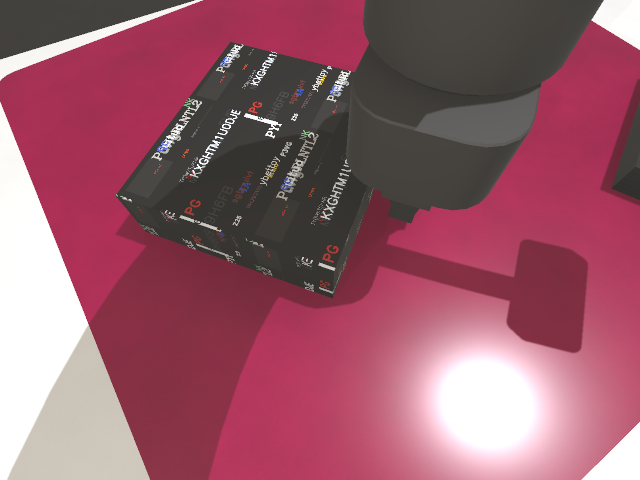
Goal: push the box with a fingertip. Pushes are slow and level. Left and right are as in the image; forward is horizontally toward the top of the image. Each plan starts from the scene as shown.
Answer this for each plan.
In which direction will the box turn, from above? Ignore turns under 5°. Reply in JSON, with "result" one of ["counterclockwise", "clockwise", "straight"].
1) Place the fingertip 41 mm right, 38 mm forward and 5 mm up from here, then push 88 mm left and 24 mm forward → {"result": "counterclockwise"}
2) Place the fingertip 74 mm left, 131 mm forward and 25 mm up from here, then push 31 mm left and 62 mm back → {"result": "counterclockwise"}
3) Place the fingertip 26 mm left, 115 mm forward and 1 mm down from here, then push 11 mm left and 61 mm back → {"result": "clockwise"}
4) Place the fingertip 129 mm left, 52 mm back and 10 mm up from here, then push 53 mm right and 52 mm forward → {"result": "counterclockwise"}
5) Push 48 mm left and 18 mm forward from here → {"result": "straight"}
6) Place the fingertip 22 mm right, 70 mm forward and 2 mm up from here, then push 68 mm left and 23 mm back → {"result": "counterclockwise"}
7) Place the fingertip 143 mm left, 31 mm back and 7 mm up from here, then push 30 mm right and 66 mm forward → {"result": "clockwise"}
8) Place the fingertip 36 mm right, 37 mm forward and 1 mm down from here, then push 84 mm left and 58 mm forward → {"result": "counterclockwise"}
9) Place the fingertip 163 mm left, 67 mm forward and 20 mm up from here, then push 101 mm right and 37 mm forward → {"result": "clockwise"}
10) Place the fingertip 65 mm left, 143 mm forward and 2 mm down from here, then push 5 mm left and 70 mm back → {"result": "straight"}
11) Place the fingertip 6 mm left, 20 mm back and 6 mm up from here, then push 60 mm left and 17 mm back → {"result": "clockwise"}
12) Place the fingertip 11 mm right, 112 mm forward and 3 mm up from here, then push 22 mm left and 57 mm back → {"result": "clockwise"}
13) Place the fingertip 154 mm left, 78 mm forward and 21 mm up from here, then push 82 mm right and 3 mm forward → {"result": "clockwise"}
